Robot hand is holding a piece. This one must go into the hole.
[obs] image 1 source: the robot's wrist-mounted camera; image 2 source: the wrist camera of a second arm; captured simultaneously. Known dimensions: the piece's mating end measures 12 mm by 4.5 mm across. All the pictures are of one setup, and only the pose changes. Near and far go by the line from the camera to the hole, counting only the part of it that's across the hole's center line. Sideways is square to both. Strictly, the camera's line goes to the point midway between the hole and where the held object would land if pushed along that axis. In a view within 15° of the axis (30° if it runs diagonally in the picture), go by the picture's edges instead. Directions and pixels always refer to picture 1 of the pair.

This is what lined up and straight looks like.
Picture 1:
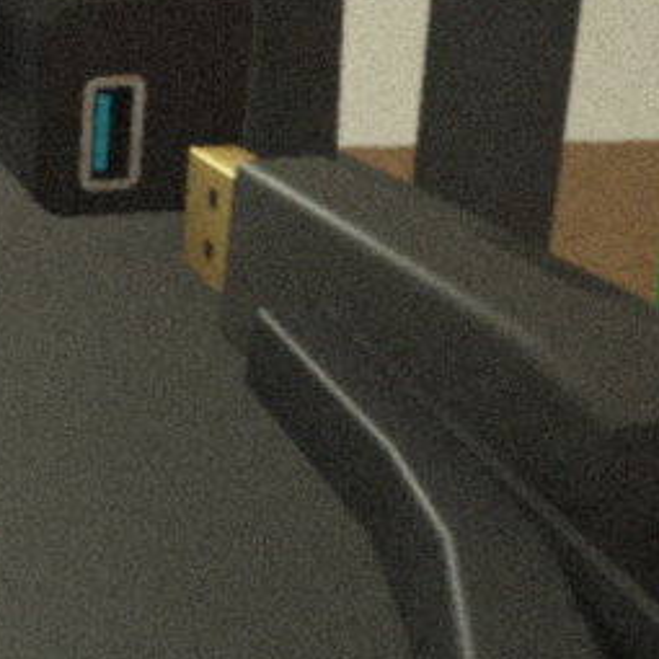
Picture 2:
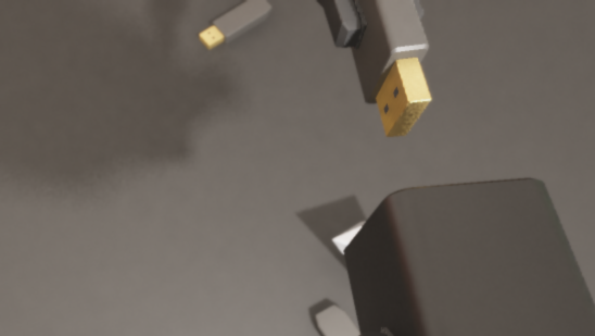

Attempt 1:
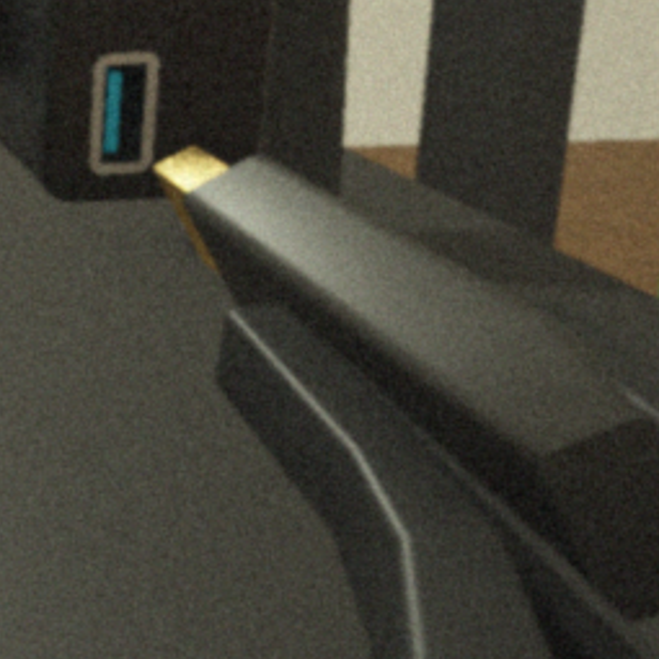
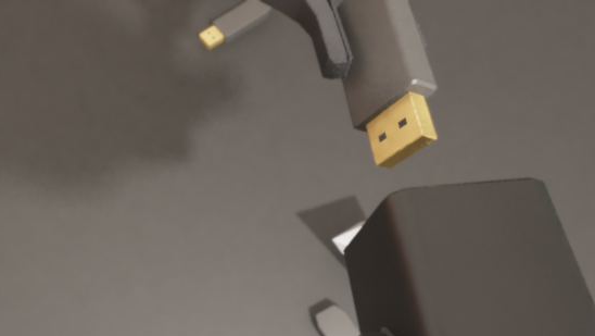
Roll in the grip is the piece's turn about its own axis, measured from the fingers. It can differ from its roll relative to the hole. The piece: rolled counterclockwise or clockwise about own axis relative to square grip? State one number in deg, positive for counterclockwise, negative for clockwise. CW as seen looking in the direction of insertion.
+28.4
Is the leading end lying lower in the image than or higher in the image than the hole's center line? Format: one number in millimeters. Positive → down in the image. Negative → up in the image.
+4
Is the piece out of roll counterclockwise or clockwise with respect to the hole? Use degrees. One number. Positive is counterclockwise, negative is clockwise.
+28.4
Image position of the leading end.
(198, 204)

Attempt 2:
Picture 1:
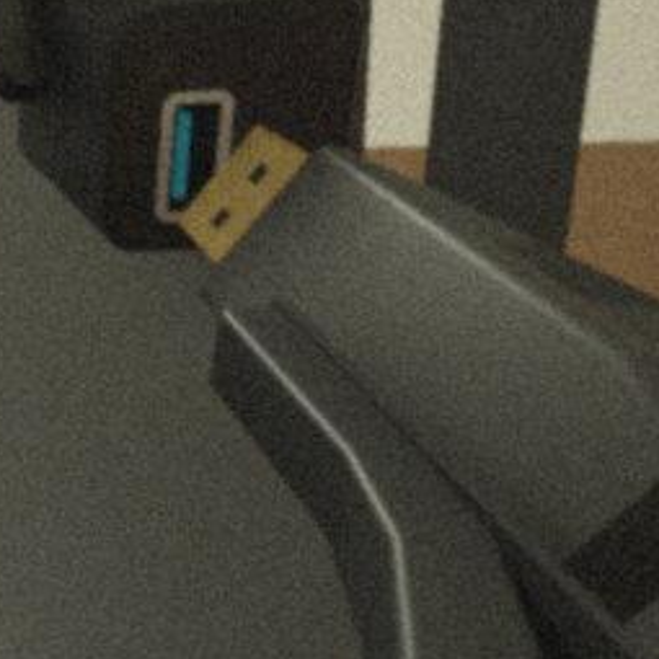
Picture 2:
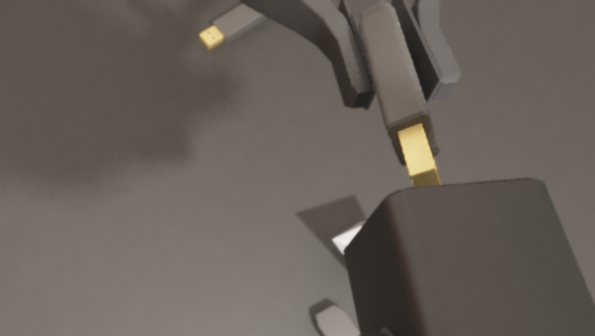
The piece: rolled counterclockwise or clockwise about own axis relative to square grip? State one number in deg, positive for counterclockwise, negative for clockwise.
-31.5
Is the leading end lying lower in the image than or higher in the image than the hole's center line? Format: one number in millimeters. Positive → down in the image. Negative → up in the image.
0
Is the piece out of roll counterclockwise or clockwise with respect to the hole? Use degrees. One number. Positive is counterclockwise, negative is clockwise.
-31.6
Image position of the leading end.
(233, 183)

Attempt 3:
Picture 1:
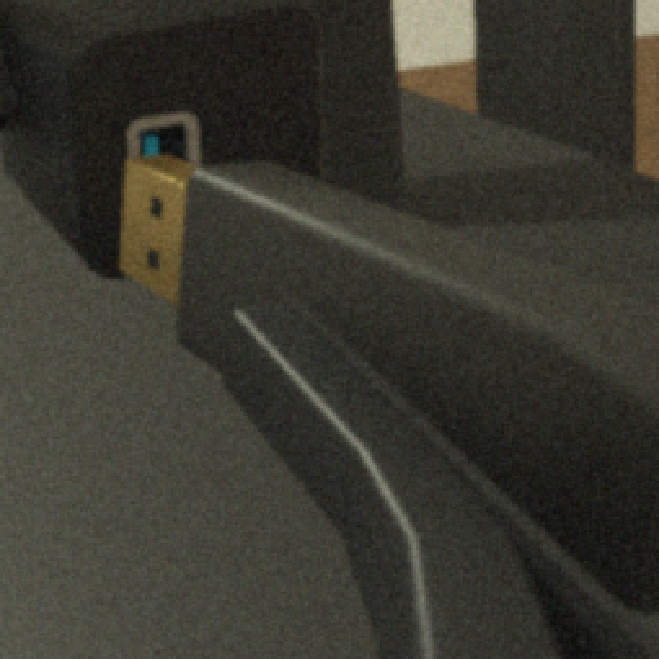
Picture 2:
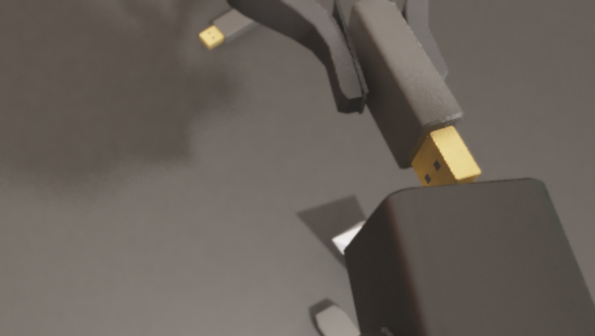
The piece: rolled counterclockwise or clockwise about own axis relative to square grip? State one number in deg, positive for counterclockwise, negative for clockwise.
+0.1
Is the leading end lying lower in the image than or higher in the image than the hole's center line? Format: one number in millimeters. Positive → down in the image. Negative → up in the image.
+1
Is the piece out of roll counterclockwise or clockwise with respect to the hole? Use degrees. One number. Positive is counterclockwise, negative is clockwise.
-7.2
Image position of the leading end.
(143, 212)

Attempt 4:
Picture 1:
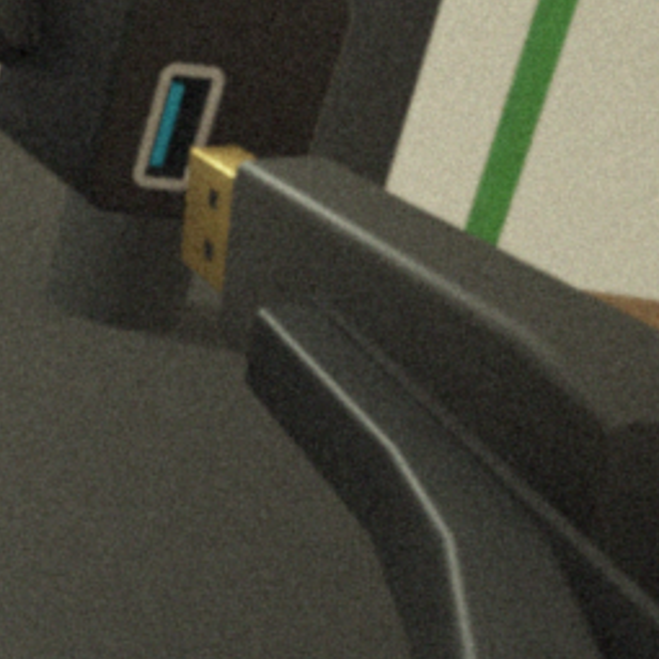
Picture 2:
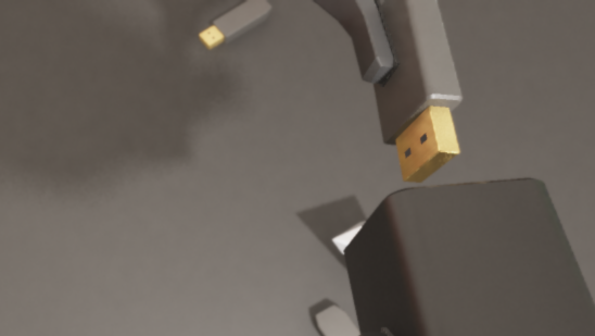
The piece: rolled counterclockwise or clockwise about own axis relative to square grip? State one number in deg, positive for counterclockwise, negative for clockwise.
0.0
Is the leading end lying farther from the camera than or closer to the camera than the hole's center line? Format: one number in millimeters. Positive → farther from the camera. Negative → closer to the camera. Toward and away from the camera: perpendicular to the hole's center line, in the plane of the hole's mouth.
-2
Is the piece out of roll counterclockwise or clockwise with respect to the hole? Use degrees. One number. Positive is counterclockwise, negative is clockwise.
+11.2
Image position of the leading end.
(208, 203)

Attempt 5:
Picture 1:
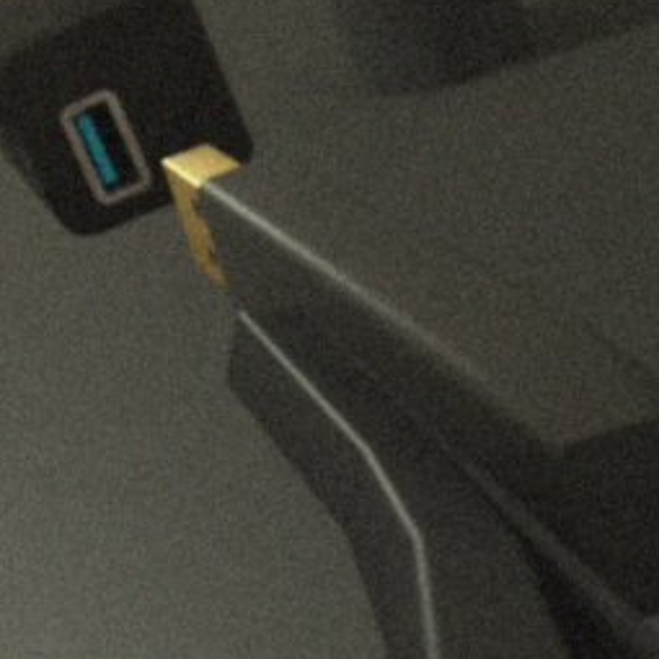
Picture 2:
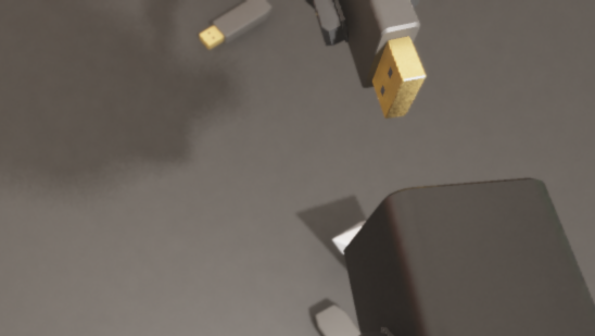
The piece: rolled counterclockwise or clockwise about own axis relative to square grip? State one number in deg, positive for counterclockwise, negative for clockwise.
+20.0
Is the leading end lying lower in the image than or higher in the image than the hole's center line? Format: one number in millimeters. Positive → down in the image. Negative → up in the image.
-3
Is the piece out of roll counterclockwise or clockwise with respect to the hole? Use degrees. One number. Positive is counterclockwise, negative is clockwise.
-4.1
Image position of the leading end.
(201, 204)
